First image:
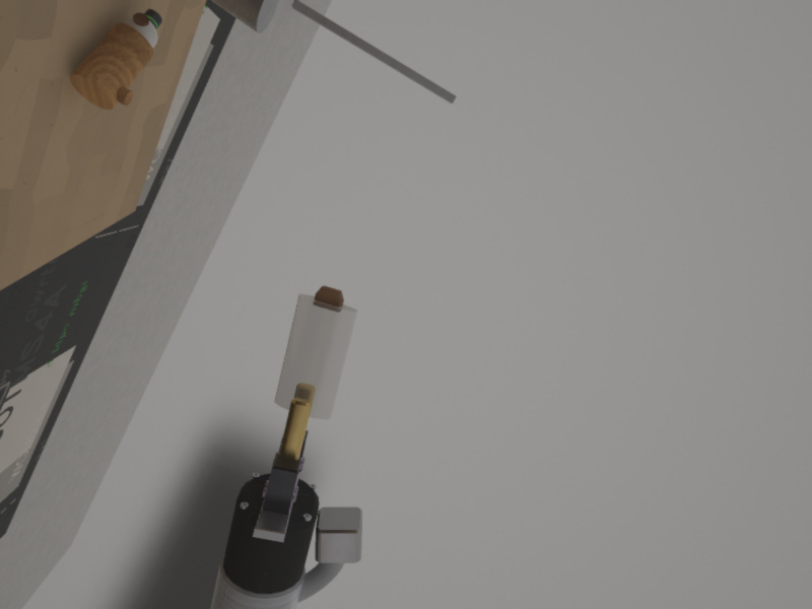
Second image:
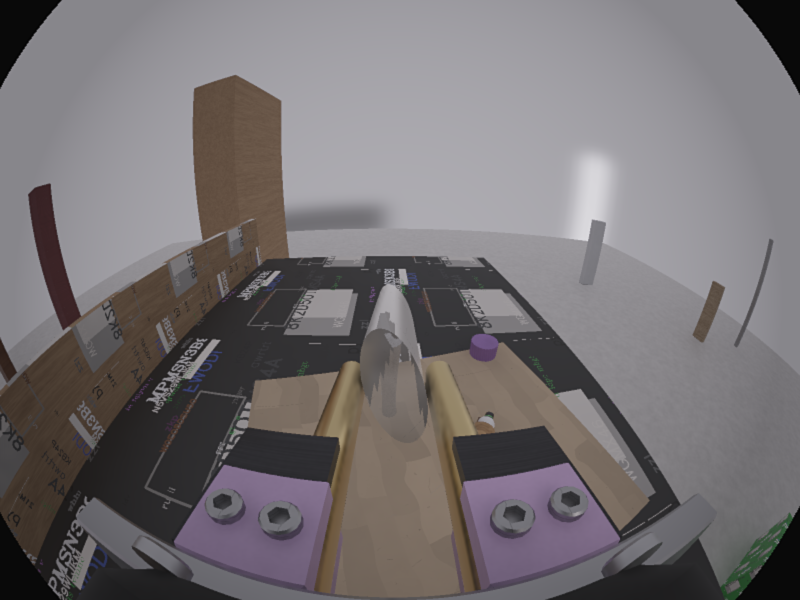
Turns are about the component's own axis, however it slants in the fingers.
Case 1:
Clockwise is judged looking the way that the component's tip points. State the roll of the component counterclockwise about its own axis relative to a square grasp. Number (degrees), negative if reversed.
14.0
